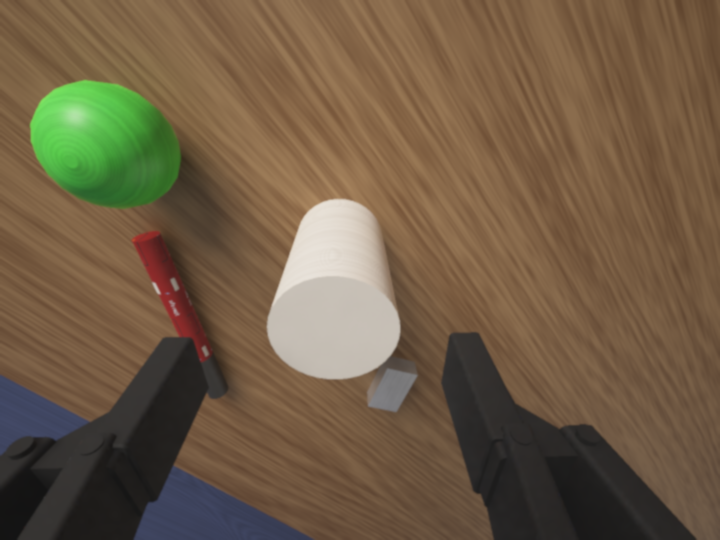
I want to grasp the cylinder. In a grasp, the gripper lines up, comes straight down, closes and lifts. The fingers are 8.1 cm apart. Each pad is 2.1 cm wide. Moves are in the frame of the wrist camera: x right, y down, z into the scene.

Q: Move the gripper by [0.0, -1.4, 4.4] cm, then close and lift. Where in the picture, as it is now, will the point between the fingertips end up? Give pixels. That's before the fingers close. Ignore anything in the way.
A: [335, 305]

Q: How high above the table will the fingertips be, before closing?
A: 7.4 cm

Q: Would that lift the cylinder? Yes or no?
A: Yes

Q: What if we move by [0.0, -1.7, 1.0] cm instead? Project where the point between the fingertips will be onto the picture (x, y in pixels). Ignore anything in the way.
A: [327, 307]

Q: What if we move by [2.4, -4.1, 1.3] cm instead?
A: [393, 243]
